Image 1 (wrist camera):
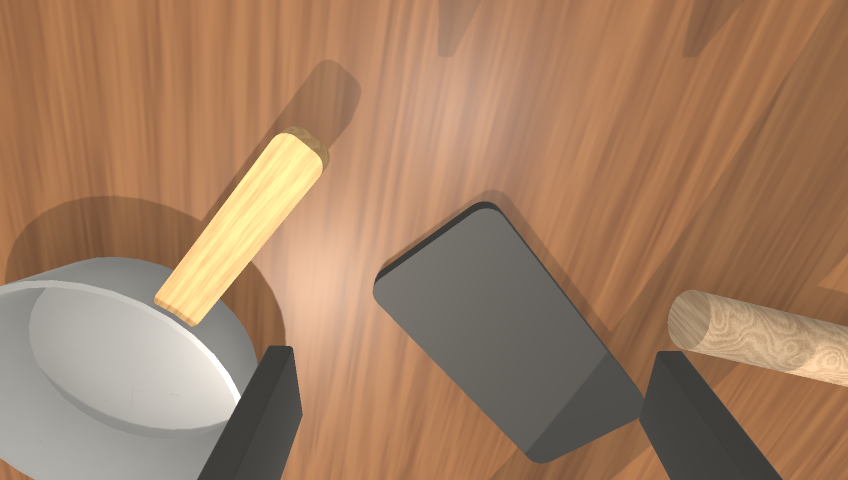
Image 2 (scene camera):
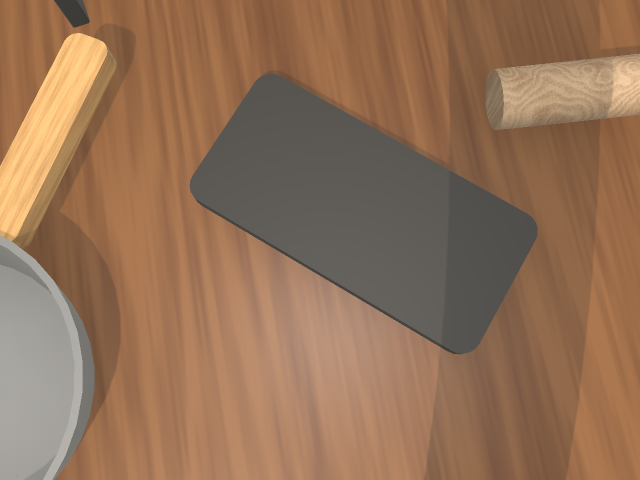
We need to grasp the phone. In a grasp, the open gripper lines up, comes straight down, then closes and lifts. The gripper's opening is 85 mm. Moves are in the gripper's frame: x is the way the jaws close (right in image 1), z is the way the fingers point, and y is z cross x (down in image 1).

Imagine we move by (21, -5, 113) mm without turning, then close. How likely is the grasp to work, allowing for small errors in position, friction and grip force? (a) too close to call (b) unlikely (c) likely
b

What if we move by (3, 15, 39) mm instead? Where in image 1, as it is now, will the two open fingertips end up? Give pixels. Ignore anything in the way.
(343, 335) and (596, 339)

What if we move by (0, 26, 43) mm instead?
(340, 352) and (578, 355)

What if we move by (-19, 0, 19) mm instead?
(249, 334) and (549, 338)

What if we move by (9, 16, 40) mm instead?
(363, 335) and (613, 338)

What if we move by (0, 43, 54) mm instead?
(348, 369) and (564, 372)

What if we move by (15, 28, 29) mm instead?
(377, 385) and (636, 389)

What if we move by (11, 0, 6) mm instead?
(345, 365) and (677, 370)

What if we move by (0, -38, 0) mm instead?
(277, 240) and (684, 244)
